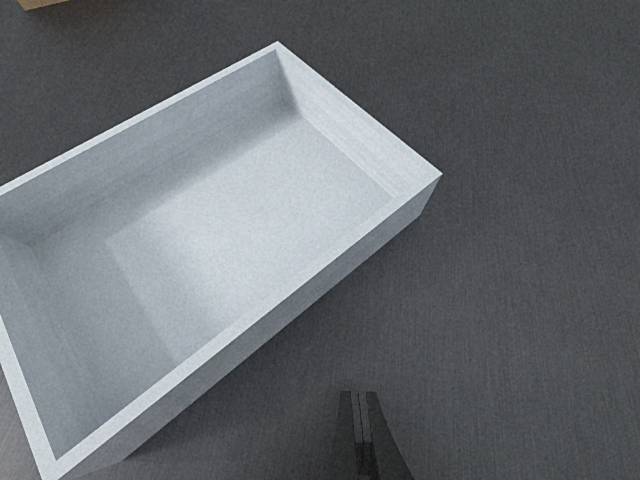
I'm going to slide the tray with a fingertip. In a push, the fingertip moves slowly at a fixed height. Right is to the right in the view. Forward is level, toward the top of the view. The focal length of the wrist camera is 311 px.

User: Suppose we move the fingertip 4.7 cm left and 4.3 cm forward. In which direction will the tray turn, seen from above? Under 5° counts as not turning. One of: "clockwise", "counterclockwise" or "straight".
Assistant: clockwise

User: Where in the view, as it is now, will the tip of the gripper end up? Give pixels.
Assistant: (231, 281)
